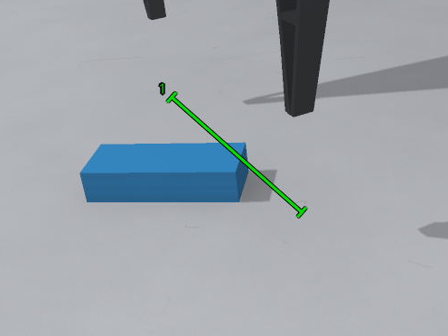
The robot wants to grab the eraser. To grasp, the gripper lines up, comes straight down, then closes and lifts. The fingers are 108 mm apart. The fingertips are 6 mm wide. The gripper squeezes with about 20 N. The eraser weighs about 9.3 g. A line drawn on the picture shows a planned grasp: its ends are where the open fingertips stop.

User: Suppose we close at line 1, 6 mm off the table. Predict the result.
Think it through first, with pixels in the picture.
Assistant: Open fingertips: (171, 97) and (301, 212)
Way in: clear.
The fingers overlap it by 6 mm from their tips.
They meet a corner or a slope.
That's too steep for friction to hold.
Answer: It slips out as the fingers close.
